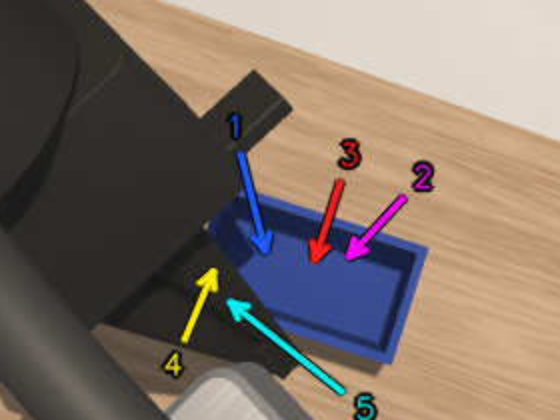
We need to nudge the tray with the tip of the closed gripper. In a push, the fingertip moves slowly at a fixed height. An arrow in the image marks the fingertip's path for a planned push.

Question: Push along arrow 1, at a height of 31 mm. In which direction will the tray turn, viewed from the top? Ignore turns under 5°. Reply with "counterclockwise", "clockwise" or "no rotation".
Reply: counterclockwise
